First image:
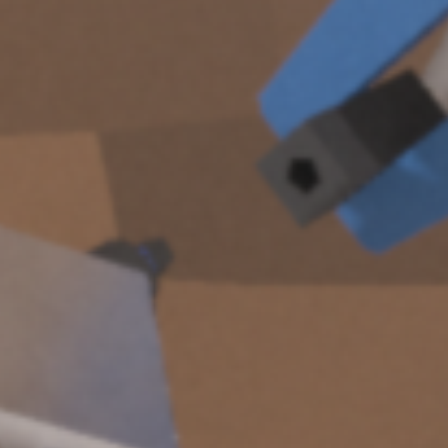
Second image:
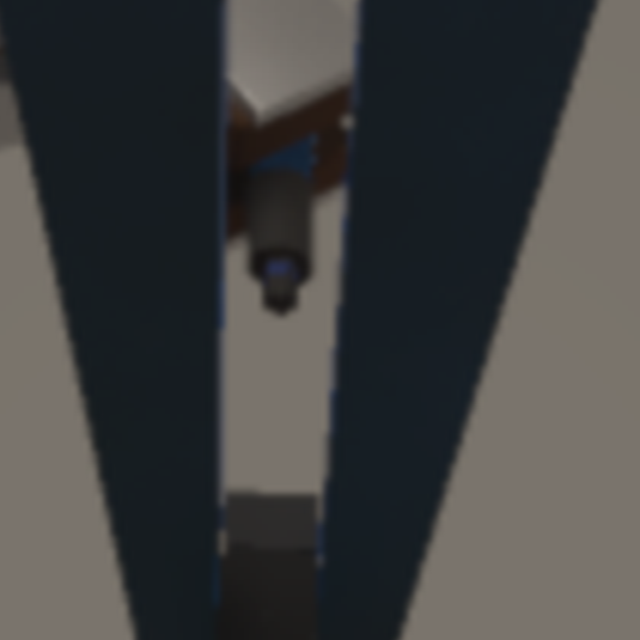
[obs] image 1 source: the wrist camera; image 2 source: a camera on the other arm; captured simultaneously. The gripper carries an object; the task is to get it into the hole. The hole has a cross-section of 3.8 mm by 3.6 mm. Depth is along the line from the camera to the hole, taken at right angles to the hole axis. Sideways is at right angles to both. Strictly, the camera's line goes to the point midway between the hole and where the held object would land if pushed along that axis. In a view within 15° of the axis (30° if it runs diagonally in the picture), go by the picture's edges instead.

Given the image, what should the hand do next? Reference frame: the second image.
Roll the object 11 degrees clockwise, as seen from its back end. Then guide it straight in.
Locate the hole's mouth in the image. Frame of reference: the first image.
[302, 175]
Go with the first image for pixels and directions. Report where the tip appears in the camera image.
[159, 253]
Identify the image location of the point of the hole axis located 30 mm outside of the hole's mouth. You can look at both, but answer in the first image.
[132, 267]
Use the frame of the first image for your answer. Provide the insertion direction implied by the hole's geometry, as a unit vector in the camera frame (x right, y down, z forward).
[0.66, -0.30, 0.69]
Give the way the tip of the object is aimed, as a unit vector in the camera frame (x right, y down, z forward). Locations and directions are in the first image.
[0.65, -0.34, 0.68]
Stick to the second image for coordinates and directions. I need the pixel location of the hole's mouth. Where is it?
[271, 520]
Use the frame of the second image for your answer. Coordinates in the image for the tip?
[280, 304]
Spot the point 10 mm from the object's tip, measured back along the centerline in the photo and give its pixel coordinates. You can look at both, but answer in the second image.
[280, 231]
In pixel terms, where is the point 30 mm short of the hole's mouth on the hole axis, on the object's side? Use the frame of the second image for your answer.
[281, 272]
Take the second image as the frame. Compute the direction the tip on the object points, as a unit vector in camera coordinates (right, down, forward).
[0.01, 0.82, -0.57]
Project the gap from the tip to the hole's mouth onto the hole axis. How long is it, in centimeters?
2.6 cm
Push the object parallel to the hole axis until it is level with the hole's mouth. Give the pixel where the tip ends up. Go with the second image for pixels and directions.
[271, 521]
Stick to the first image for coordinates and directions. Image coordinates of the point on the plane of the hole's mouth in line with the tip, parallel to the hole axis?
[302, 175]
